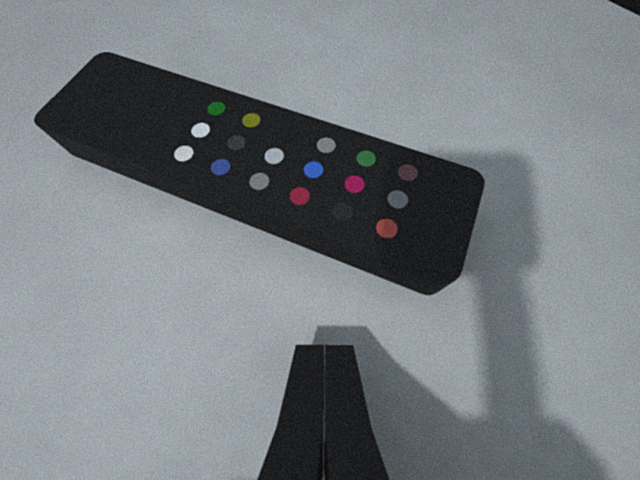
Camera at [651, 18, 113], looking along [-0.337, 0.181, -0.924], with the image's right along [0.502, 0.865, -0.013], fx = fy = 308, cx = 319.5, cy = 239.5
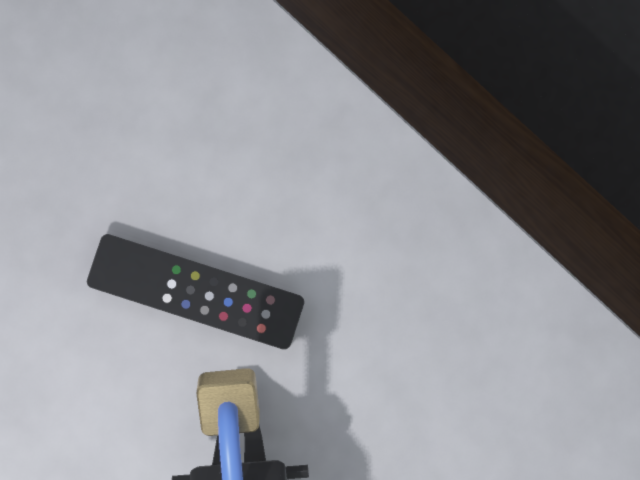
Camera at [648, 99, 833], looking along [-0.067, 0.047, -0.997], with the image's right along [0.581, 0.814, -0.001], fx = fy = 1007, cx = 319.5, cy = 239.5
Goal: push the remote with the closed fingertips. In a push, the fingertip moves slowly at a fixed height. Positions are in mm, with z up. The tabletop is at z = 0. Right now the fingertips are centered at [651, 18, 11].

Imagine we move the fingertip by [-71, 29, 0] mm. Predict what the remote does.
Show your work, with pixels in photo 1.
The push goes from [324, 366] to [296, 161].
In photo 1, it goes mostly up.
The center of mass is at [251, 161].
The push's line passes right of the center of mass.
Pushing up, right of the center of mass, turns it counterclockwise.
Answer: It slides, and turns counterclockwise by about 20° (seen from above).
